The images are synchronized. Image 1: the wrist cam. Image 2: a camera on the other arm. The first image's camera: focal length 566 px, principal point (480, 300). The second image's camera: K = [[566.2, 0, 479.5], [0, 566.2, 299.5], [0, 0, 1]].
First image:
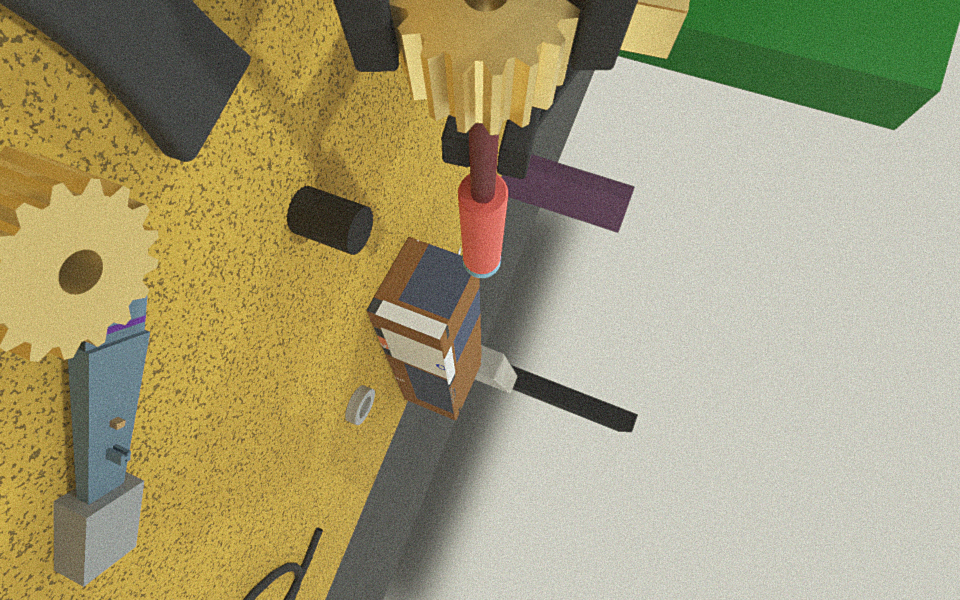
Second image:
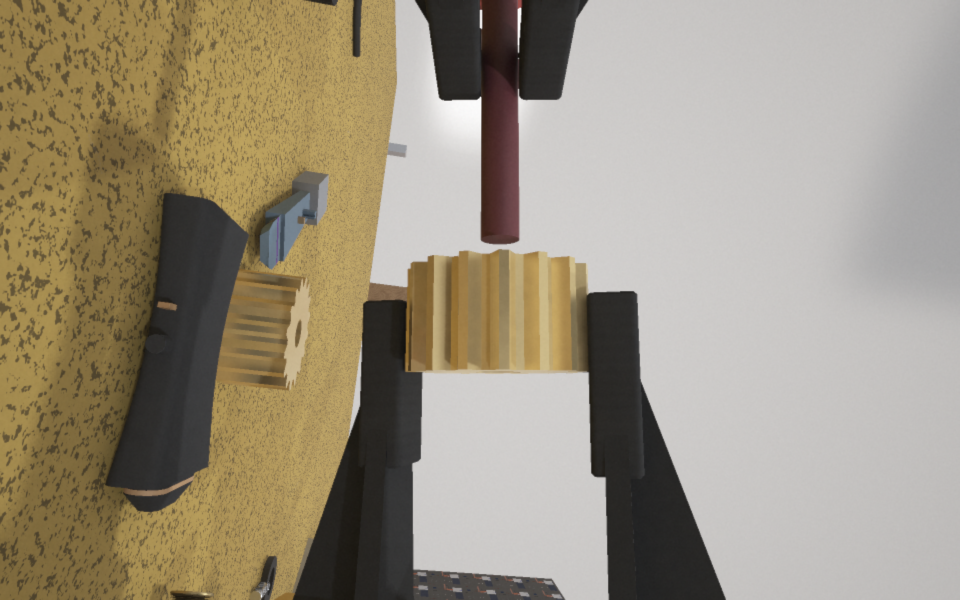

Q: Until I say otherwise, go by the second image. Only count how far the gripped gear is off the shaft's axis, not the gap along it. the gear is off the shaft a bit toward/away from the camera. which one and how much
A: toward, 1.8 mm

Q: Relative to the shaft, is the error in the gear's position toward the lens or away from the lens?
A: Toward the lens

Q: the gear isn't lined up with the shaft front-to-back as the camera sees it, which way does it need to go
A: back, away from the camera
